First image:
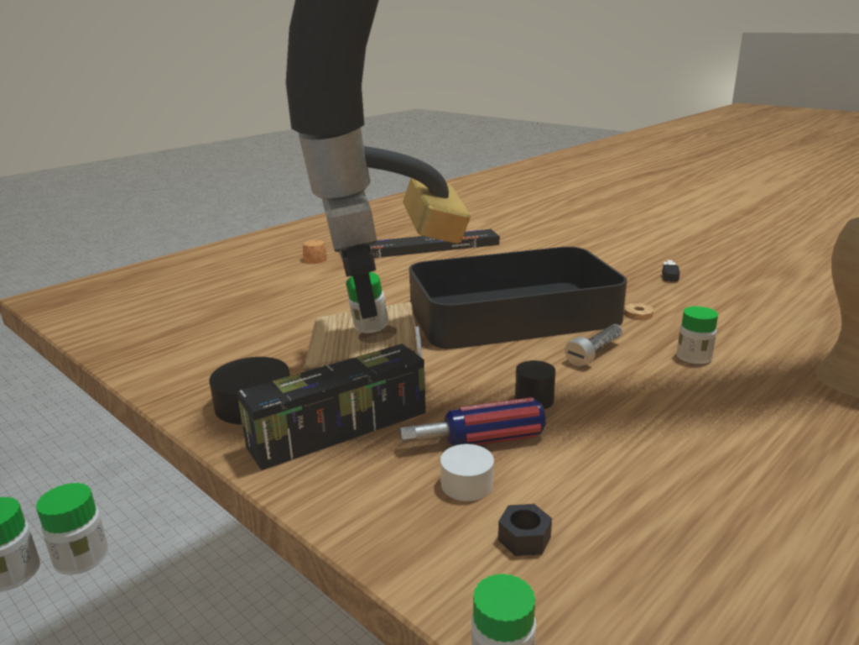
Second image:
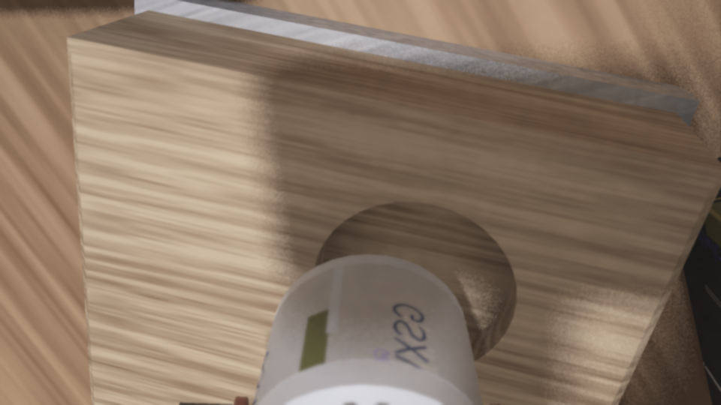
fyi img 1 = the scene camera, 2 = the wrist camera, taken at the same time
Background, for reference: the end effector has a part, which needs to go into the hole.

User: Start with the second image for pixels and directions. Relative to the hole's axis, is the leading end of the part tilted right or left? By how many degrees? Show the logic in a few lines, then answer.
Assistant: Leading end at (369, 328)
10 mm back along its center line: (368, 375)
If it were straight, that would be at (356, 374)
The difference has a component of 11.5 px right
At about 7.59 px/mm, that's 11.5 / 7.59 = 1.5 mm
Its tail end leans asin(1.5 / 10) = 9° that way, so its leading end points left
=> 9° left
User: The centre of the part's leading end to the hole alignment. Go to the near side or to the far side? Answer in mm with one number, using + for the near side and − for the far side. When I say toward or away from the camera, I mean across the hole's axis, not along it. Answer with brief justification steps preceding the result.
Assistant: The second image: leading end at (369, 328), hole at (411, 293)
The first image: leading end at (371, 324), hole at (377, 333)
Let g be the gap along the axis, d the offset away from the second image's camera, and s the offset to the right in the second image
s ≈ -5.0 mm
In the second image it looks 6.2 mm out along the axis: 0.57 g + 0.82 d + 0.04 s = 6.2
In the first image it looks 7.9 mm out along the axis: 0.91 g + 0.05 d - 0.41 s = 7.9
Solving: g = 6.2 mm, d = 3.5 mm
=> 3.5
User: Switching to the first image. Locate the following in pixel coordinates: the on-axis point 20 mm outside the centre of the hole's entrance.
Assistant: (372, 311)
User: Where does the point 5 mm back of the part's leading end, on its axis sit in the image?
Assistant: (370, 319)
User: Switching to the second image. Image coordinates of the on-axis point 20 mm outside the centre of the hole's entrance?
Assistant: (394, 383)
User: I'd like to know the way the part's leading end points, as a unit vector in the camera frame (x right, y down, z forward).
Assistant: [0.03, -0.44, 0.90]
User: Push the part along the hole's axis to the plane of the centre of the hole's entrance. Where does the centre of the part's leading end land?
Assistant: (376, 304)
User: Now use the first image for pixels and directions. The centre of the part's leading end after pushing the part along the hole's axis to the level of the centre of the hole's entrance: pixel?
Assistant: (373, 331)
